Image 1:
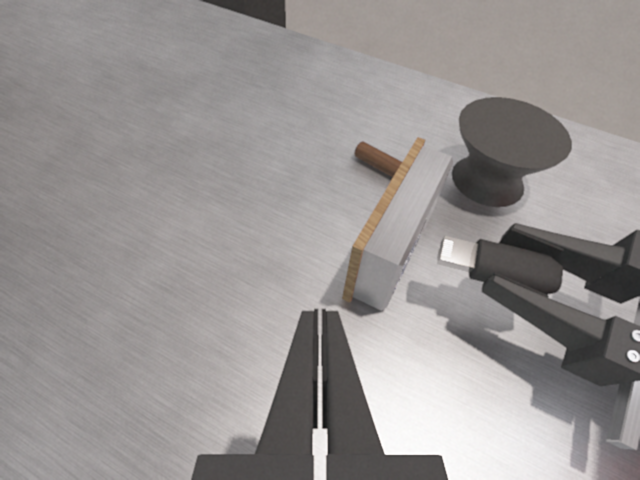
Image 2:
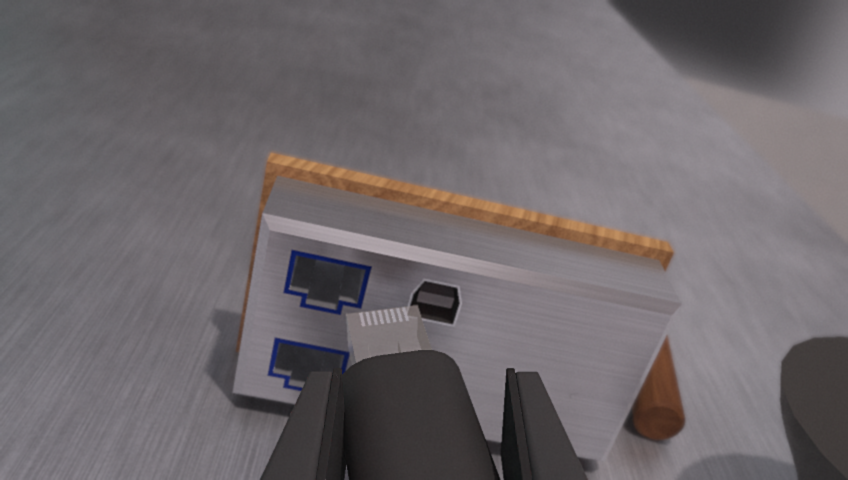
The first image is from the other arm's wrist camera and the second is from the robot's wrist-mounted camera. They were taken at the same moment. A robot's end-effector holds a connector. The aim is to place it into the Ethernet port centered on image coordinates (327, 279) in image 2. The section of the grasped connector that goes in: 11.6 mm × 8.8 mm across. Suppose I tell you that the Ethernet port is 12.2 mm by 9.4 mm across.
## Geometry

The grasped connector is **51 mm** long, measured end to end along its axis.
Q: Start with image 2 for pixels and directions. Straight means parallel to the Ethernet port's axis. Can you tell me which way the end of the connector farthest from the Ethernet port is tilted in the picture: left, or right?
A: Right
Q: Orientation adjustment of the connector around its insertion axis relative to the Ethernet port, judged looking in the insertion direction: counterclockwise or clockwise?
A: clockwise
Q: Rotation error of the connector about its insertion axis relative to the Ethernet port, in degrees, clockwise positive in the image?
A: -14.0
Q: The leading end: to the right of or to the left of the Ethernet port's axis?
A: Right
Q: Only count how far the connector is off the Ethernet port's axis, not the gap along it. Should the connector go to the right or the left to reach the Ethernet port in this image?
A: The left
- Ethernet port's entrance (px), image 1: (408, 256)
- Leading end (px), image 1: (440, 249)
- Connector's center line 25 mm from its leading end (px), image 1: (496, 264)
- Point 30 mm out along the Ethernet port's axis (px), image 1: (474, 285)
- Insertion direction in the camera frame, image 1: [-0.88, -0.40, 0.24]
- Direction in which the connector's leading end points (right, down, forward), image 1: [-0.96, -0.25, 0.12]
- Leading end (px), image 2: (382, 324)
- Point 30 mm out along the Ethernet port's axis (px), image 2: (304, 391)
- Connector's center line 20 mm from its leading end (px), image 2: (404, 410)
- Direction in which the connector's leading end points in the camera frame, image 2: [-0.20, -0.52, 0.83]
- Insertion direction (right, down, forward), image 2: [0.00, -0.48, 0.88]
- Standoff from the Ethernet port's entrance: 11.4 mm
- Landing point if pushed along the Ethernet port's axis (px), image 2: (384, 287)
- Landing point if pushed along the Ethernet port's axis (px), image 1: (416, 239)
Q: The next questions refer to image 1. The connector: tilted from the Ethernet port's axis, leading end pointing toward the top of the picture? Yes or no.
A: No
